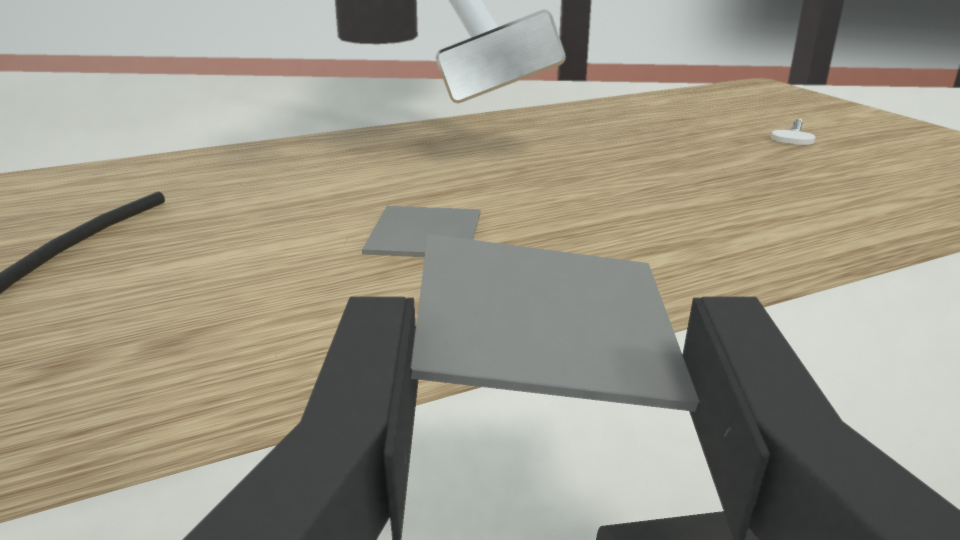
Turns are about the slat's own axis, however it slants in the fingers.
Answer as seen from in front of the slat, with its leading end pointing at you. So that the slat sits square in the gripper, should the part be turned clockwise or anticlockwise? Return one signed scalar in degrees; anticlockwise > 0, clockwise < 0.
-8.7

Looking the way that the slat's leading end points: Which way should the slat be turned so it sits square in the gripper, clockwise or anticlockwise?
anticlockwise
